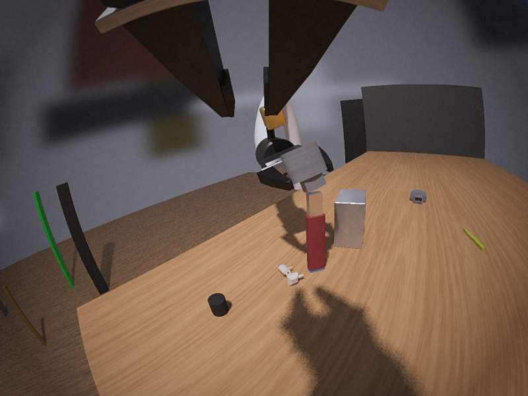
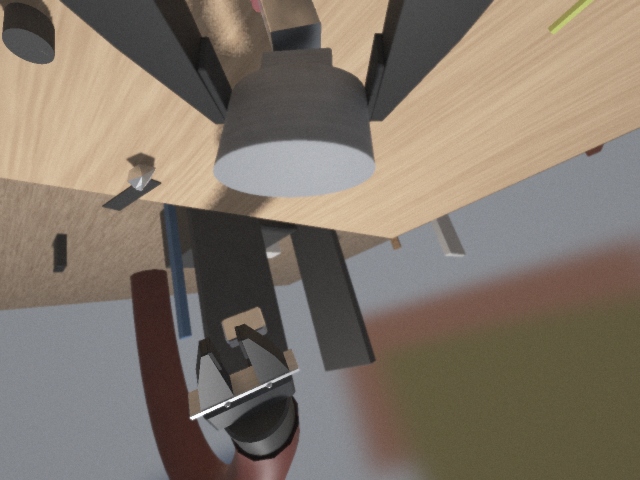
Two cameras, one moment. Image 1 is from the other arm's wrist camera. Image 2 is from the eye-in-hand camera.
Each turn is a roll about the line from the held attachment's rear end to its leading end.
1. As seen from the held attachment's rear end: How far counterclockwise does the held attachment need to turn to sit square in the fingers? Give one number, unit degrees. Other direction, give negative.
-2

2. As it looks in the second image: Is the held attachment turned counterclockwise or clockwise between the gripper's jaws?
counterclockwise
